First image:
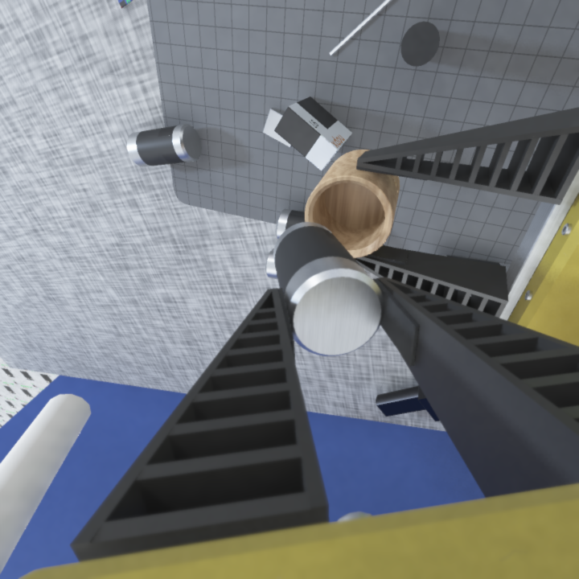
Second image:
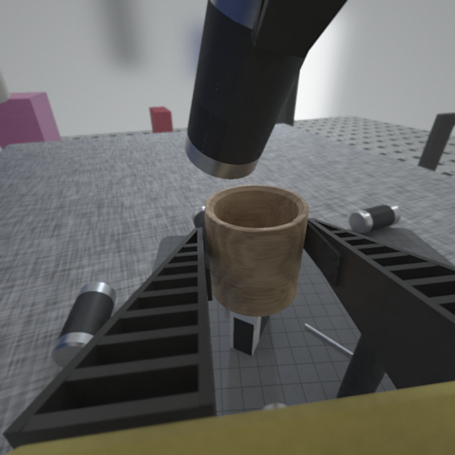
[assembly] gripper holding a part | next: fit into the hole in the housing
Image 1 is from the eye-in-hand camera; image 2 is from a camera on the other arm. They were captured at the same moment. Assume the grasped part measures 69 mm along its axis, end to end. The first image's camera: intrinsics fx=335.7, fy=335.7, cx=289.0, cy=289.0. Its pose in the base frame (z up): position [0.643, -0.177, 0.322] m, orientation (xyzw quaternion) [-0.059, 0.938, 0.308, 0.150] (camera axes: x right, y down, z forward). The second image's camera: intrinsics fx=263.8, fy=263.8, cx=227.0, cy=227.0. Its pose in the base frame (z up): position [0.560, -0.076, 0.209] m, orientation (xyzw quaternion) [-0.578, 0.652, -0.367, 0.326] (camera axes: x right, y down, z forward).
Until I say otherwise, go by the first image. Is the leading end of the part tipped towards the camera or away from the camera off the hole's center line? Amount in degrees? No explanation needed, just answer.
22° away
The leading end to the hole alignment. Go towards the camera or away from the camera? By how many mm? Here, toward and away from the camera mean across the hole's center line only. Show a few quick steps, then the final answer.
The first image: leading end at (305, 253), hole at (346, 220)
The second image: leading end at (220, 155), hole at (255, 203)
Let g be the gap along the axis, d the offset away from the first image's camera, and s the offset to the right in the first image
s ≈ -11.4 mm
In the first image it looks 23.6 mm out along the axis: 0.45 g + 0.89 d + 0.06 s = 23.6
In the second image it looks 21.9 mm out along the axis: 0.9 g + 0.05 d - 0.44 s = 21.9
Solving: g = 17.7 mm, d = 18.3 mm
=> 18.3 mm towards
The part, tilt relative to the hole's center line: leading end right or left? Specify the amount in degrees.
18° left
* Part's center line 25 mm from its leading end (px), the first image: (314, 270)
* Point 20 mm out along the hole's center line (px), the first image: (339, 238)
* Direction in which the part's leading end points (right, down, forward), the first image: [-0.11, -0.41, 0.90]
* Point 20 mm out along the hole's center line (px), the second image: (257, 159)
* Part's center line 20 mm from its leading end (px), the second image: (232, 117)
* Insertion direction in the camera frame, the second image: [0.03, 0.85, 0.52]
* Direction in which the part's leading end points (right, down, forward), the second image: [-0.26, 0.56, 0.79]
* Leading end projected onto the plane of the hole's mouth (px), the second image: (222, 191)
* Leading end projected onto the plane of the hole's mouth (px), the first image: (314, 237)
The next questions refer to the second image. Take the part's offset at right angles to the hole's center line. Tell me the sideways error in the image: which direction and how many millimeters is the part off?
Left, 15.8 mm
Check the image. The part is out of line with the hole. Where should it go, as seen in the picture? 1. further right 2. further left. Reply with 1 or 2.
1
